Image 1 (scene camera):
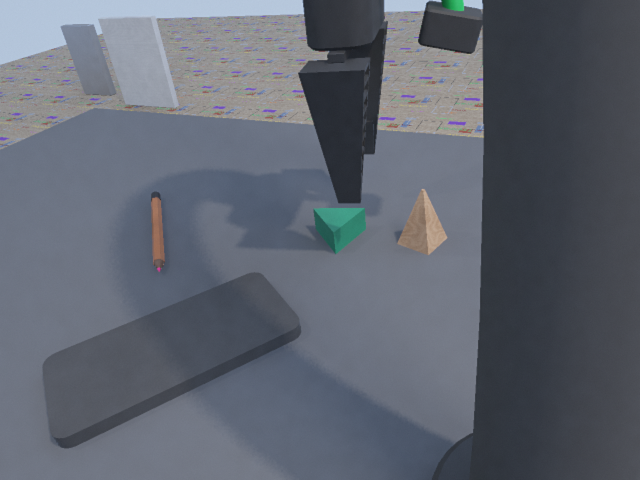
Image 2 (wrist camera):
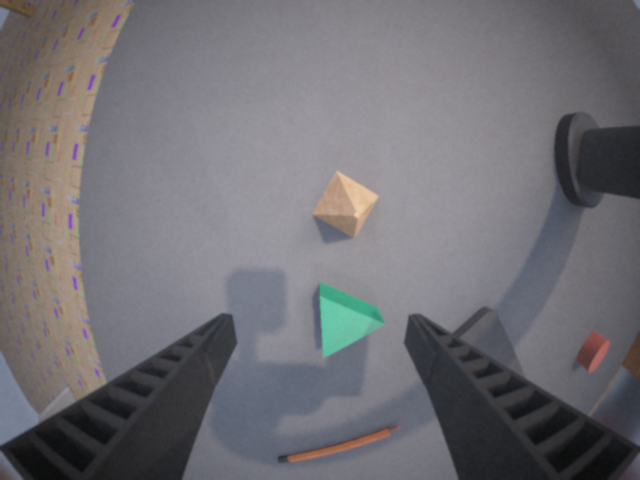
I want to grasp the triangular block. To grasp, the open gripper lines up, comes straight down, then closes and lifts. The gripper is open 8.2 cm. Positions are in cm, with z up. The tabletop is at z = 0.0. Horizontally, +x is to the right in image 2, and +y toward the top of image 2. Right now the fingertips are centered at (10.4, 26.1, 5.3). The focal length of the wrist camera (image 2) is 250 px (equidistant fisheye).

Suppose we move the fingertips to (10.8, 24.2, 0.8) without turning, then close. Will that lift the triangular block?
Yes.

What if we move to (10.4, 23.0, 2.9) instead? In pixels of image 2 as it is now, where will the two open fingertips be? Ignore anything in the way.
(254, 348) and (386, 348)

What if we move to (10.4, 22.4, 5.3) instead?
(246, 383) and (394, 383)

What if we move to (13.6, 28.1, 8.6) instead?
(292, 337) and (508, 319)

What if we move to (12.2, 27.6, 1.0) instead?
(283, 270) and (414, 269)

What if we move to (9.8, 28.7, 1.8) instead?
(239, 256) and (381, 257)
